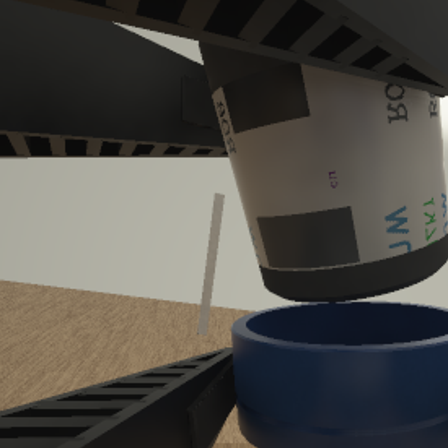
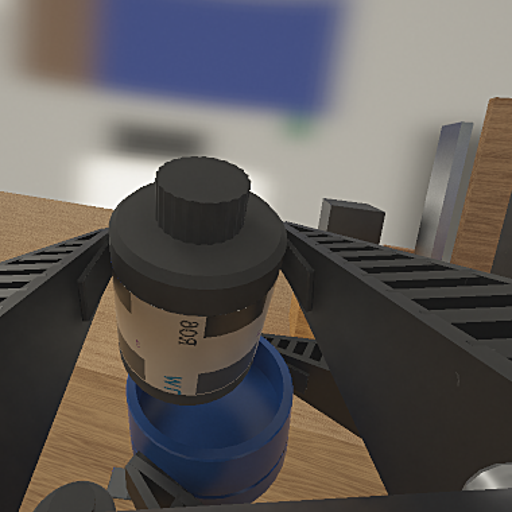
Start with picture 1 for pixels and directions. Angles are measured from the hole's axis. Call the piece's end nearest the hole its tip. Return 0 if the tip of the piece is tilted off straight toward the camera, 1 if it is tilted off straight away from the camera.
1
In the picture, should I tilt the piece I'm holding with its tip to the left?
Yes
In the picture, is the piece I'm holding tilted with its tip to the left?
No
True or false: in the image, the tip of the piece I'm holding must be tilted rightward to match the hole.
False
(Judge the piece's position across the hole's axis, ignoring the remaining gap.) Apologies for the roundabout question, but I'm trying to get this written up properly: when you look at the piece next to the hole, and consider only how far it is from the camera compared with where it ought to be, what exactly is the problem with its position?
It's too far from the camera
